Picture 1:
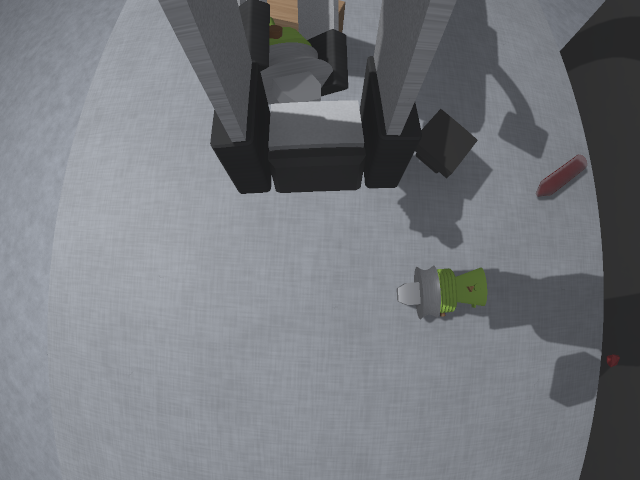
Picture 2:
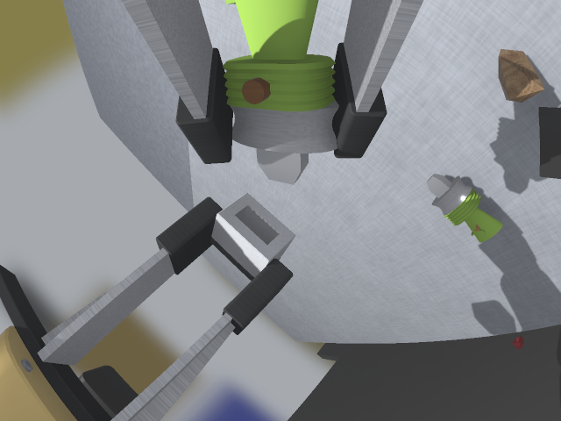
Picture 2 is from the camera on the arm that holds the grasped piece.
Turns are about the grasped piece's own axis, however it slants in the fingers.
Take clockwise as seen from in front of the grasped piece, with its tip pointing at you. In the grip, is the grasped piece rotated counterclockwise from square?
Yes
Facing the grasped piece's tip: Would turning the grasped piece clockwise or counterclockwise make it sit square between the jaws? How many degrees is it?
27° clockwise
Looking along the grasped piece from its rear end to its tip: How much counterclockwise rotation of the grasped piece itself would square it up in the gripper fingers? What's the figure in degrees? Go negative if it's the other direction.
27
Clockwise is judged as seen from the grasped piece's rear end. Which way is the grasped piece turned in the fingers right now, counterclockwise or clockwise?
Clockwise
